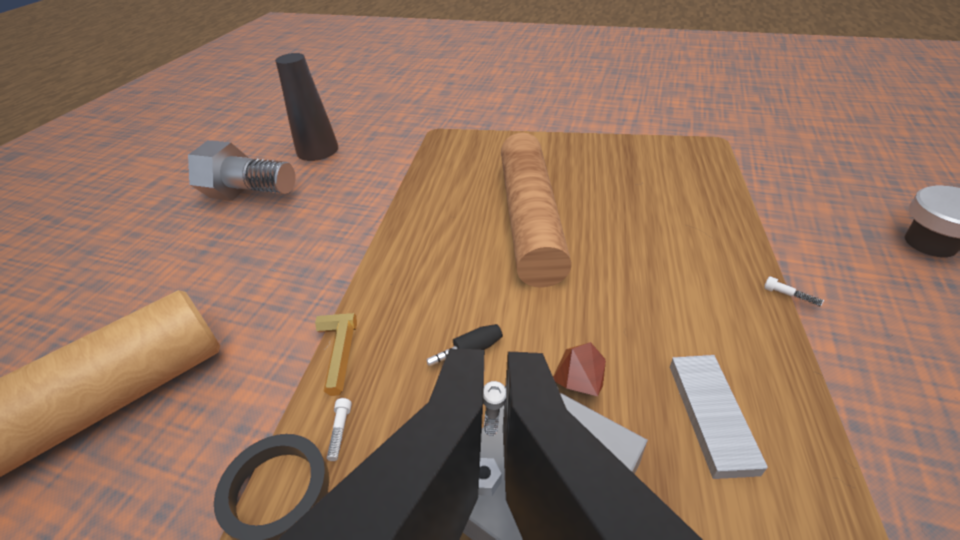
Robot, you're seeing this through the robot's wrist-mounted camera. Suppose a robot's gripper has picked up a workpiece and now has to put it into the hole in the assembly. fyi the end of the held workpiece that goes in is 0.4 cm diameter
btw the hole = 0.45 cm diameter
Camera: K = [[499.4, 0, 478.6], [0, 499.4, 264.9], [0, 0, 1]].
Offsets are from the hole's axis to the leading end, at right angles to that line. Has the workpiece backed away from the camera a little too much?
Yes
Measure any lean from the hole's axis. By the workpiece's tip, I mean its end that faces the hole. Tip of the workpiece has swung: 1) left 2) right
1
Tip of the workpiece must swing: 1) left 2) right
2
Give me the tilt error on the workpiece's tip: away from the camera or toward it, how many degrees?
Away from the camera, 7°
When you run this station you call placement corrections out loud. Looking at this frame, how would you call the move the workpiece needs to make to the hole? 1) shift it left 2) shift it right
1
